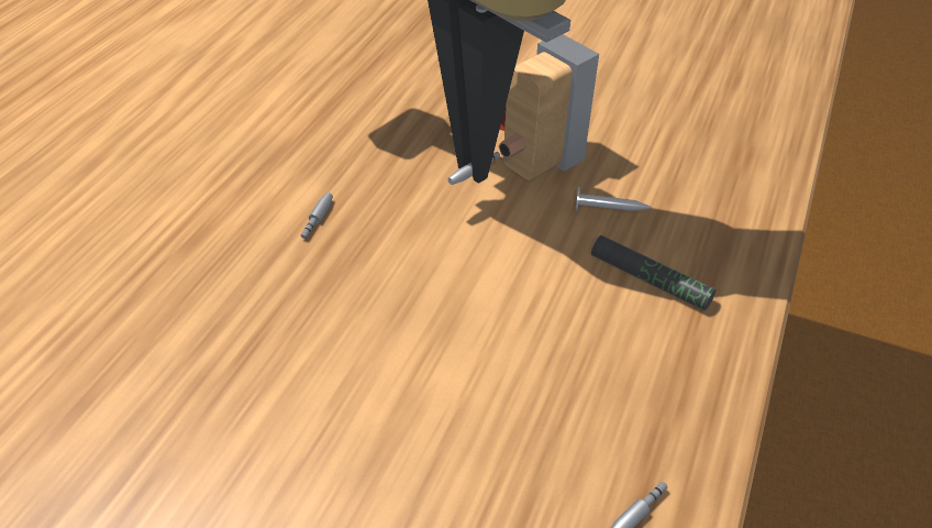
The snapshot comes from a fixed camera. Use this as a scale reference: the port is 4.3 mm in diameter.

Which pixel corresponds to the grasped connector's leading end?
[498, 154]
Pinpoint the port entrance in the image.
[504, 150]
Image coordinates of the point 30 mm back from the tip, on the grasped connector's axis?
[456, 177]
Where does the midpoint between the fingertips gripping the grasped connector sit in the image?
[472, 175]
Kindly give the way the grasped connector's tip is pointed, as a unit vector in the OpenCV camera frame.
[0.74, -0.47, 0.49]
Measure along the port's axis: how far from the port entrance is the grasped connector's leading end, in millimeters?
6.1 mm
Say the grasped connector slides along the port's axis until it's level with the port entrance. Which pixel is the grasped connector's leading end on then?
[506, 149]
